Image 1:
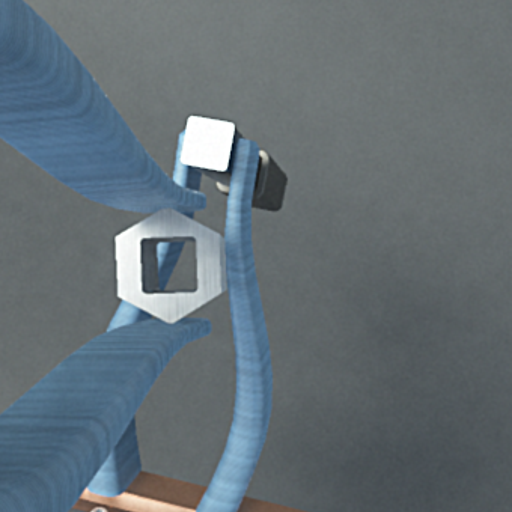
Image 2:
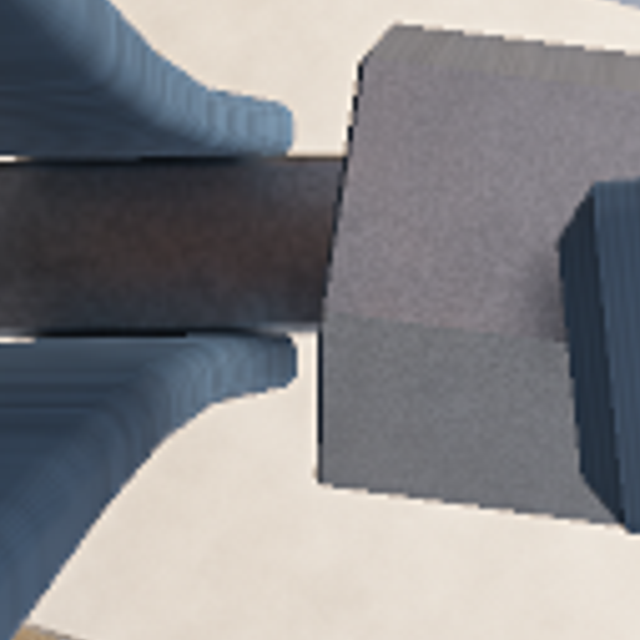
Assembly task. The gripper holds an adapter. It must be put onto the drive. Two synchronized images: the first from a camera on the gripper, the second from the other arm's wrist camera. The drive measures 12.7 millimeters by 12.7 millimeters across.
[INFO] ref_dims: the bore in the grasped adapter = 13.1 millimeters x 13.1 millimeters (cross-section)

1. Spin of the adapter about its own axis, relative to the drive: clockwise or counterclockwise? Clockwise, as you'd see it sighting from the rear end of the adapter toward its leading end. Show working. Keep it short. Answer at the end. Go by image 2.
Across its leading end, its midline runs from (332, 444) to (375, 38)
Matched to the drive, that would run from (326, 454) to (380, 37)
So it's rolled about 13° counterclockwise
Answer: Counterclockwise
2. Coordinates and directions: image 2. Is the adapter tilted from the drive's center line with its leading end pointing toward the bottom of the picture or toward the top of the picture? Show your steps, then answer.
Leading end at (353, 246)
10 mm back along its center line: (528, 269)
If it were straight, that would be at (530, 243)
The difference has a component of 25.9 px toward the bottom of the picture
At about 17.82 px/mm, that's 25.9 / 17.82 = 1.5 mm
Its rear end leans asin(1.5 / 10) = 9° that way, so its leading end points toward the top of the picture
Answer: Up
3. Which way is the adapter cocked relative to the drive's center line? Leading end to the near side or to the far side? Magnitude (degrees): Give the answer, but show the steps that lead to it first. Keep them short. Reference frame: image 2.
If it were straight, the adapter would be seen about 82° from end-on
It's seen about 84° from end-on
Its rear end leans 84 - 82 = 2° to the far side, so its leading end points to the near side
Answer: Near side, 2 degrees
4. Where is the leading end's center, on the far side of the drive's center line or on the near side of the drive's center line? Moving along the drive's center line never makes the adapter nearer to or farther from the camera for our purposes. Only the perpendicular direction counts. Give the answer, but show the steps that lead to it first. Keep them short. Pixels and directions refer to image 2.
Image 2: leading end at (353, 246), drive at (377, 243)
Image 1: leading end at (182, 265), drive at (207, 143)
Let g be the gap along the axis, d the offset away from image 2's camera, and s the offset downward in image 2
s ≈ 0.2 mm
In image 2 it looks -1.4 mm out along the axis: 0.99 g + 0.13 d = -1.4
In image 1 it looks 30.2 mm across the axis (down is positive): -0.89 d - 0.46 s = 30.2
Solving: g = 3.1 mm, d = -34.0 mm
Answer: Near side
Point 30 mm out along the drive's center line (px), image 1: (176, 119)
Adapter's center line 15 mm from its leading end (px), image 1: (174, 265)
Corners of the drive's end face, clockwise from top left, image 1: (189, 116), (234, 124), (225, 170), (181, 162)
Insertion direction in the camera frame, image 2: [-0.99, 0.02, 0.10]
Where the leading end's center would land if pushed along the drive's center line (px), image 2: (298, 247)
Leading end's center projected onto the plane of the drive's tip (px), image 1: (185, 265)
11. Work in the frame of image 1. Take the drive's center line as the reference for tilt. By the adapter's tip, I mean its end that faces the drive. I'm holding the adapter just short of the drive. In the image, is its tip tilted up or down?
Down
